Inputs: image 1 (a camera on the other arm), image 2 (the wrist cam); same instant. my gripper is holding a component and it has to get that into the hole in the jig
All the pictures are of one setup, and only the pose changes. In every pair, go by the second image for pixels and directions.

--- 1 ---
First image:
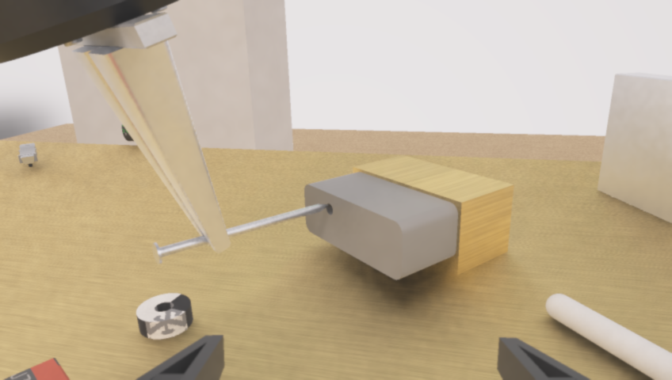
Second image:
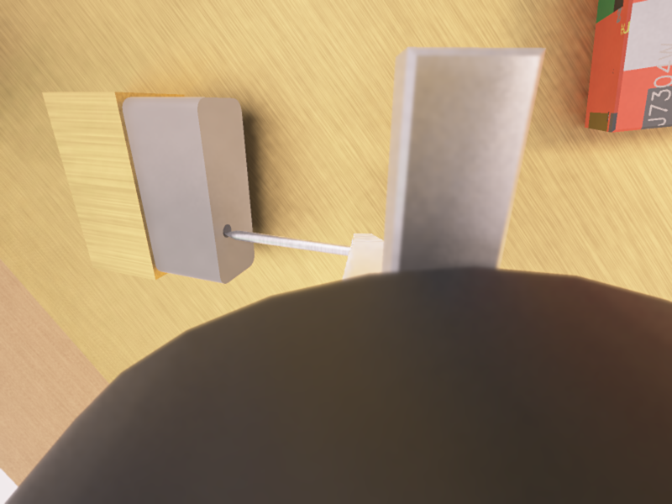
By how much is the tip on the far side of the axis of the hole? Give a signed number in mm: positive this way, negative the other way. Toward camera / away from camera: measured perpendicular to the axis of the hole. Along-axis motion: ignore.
-1.6
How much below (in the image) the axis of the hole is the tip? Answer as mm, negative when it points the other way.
1.1
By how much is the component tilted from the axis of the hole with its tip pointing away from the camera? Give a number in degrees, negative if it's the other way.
0
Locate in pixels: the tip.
(224, 233)
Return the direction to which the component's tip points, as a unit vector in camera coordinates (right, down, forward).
[-0.94, -0.13, 0.30]

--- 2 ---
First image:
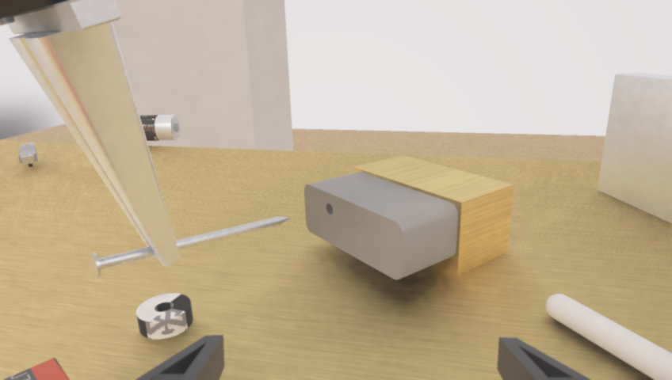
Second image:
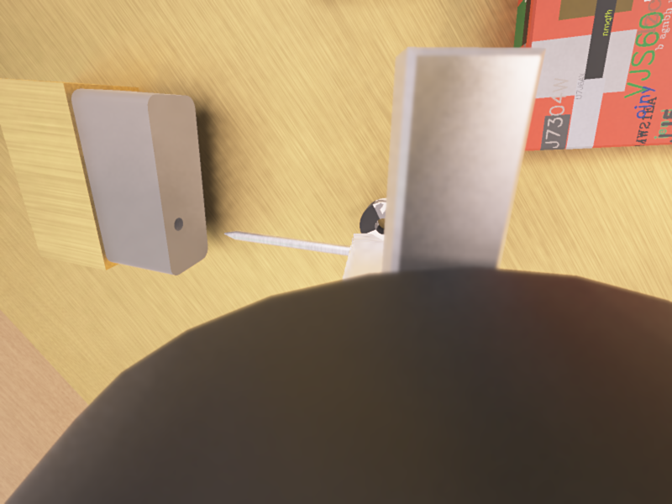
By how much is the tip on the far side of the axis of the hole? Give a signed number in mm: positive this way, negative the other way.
-1.0
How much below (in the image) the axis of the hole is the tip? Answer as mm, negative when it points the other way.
0.5
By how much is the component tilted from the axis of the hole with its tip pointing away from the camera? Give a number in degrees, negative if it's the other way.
5
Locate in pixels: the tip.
(224, 233)
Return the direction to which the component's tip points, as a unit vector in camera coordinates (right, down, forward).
[-0.94, -0.13, 0.30]

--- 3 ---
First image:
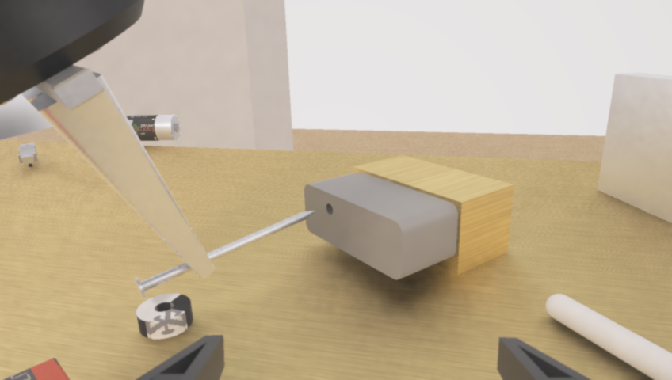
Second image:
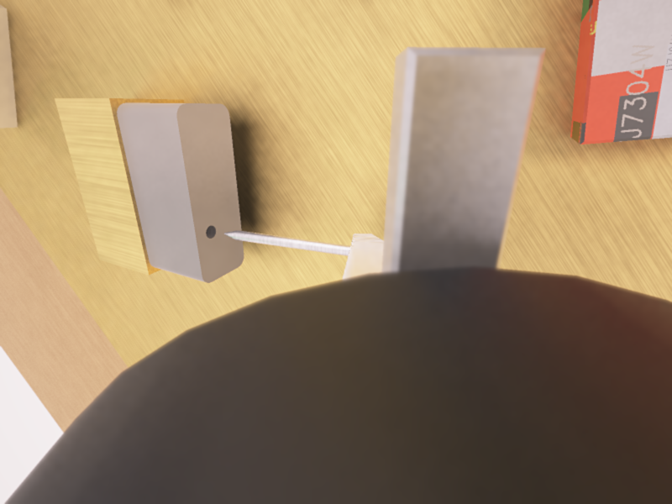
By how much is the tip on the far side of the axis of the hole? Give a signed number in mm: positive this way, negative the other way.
-2.3
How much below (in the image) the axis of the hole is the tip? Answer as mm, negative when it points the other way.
-0.6
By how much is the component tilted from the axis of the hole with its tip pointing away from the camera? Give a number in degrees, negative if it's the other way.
-7
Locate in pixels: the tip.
(224, 233)
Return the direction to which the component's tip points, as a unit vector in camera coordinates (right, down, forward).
[-0.94, -0.13, 0.30]

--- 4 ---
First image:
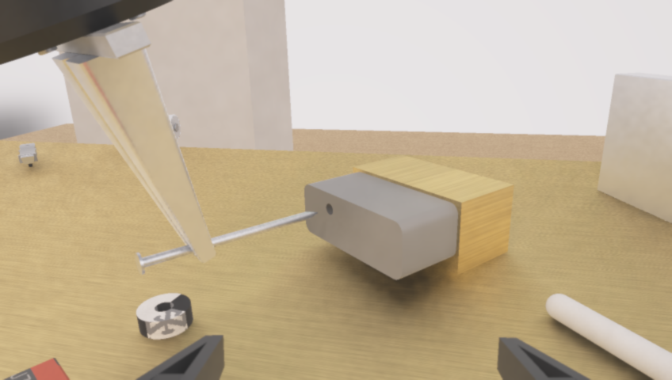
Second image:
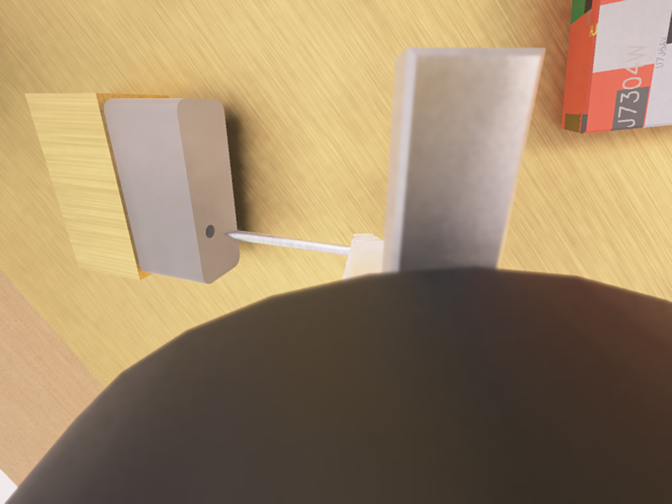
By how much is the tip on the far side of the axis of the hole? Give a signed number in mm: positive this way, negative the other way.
0.0
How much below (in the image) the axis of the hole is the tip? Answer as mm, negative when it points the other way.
0.0
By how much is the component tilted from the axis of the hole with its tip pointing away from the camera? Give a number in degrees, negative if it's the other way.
0
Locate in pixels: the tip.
(224, 233)
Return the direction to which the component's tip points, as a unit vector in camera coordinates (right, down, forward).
[-0.94, -0.13, 0.30]

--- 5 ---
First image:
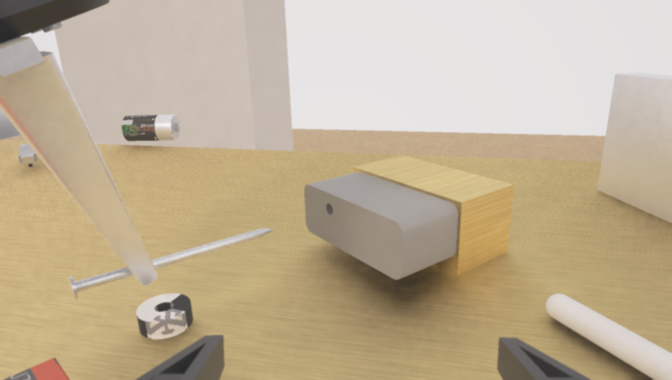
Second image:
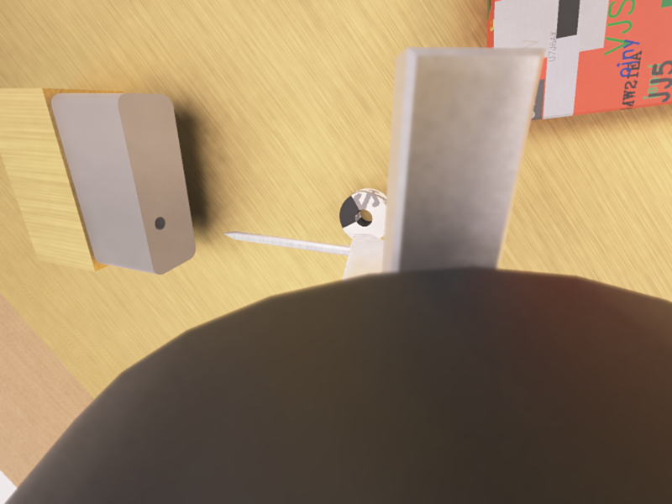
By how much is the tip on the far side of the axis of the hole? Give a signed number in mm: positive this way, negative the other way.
3.0
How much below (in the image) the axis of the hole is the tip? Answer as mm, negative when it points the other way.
0.4
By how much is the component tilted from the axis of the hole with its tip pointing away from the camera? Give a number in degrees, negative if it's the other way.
0
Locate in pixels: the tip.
(224, 233)
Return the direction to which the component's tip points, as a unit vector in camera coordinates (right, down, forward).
[-0.94, -0.13, 0.30]
